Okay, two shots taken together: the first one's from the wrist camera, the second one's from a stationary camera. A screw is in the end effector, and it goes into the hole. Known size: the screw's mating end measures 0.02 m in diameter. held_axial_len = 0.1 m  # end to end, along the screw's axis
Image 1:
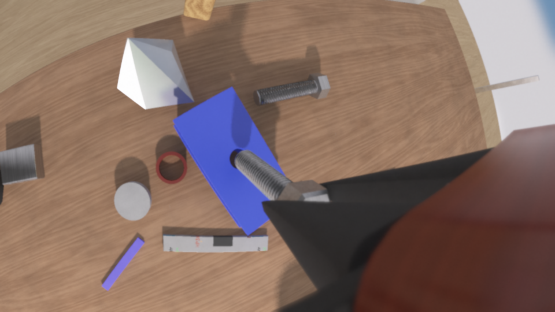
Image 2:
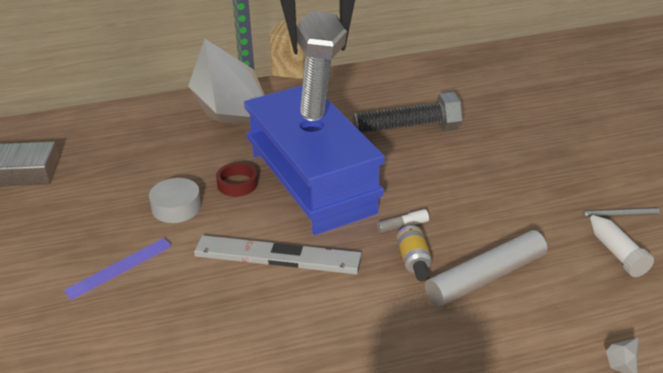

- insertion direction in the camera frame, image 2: [0.02, 0.80, 0.60]
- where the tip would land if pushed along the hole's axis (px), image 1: (240, 160)
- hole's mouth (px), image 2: (311, 125)
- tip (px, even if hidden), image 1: (244, 159)
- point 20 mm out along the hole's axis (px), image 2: (311, 104)
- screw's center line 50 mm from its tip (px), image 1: (271, 182)
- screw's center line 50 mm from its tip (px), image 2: (316, 72)
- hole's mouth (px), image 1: (239, 158)

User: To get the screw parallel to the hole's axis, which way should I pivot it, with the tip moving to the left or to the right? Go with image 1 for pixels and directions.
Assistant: right

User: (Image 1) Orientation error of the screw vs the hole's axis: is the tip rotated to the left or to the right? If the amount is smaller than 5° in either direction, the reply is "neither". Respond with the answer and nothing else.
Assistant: left
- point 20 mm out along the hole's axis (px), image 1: (245, 158)
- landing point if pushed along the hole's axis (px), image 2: (312, 126)

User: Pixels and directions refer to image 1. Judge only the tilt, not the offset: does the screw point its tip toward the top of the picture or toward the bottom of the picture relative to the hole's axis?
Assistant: up
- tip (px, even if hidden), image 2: (312, 111)
